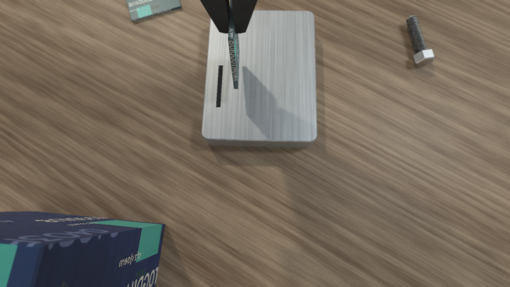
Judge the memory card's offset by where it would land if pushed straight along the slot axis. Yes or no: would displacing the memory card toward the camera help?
Yes

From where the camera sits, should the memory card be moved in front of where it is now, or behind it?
in front

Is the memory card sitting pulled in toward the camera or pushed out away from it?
Pushed out away from the camera, 2.1 mm.

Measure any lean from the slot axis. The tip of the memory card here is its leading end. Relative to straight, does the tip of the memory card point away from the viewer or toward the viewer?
toward

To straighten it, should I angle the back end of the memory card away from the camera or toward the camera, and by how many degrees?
Toward the camera, 11 degrees

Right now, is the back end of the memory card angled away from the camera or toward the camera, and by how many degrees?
Away from the camera, 11 degrees

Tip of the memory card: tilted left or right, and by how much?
Left by 4°

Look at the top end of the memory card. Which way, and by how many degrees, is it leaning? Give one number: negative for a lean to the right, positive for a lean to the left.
-4°

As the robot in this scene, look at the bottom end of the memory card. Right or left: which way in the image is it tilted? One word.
left

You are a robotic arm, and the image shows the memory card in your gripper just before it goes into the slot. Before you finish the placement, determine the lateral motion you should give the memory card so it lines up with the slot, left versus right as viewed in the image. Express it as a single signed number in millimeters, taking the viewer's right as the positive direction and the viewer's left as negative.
-10.7 mm

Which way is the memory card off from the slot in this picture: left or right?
right

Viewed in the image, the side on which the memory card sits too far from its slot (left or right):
Right
